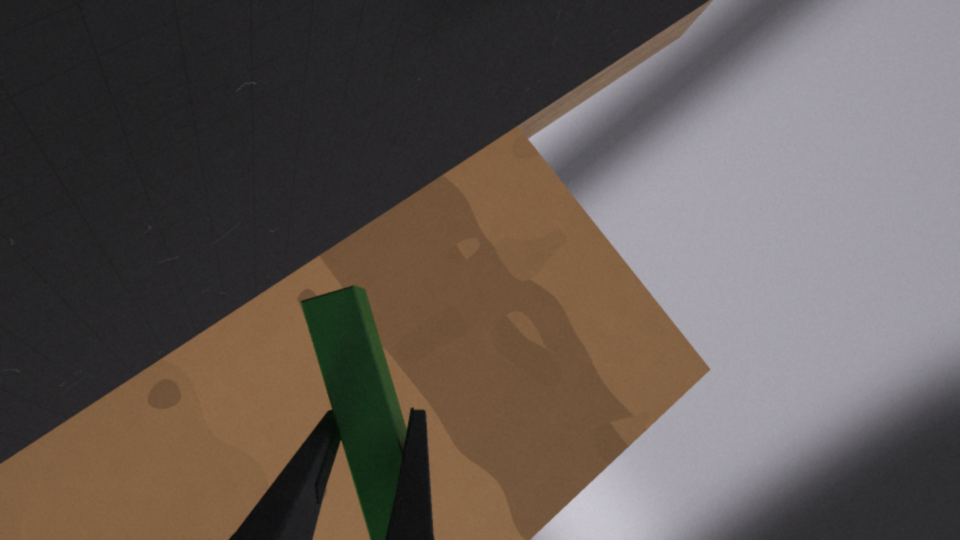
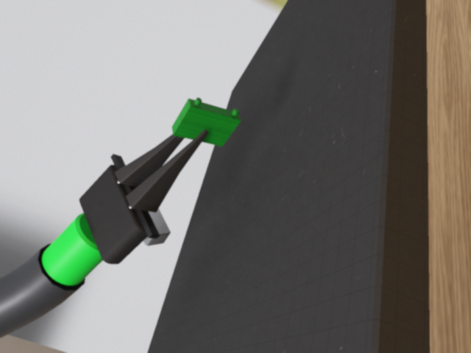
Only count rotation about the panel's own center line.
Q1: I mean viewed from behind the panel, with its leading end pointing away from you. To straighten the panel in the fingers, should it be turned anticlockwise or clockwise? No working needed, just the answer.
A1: clockwise

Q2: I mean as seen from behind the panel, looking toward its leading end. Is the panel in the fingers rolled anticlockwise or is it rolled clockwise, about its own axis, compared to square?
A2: anticlockwise

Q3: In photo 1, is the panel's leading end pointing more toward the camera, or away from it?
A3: away
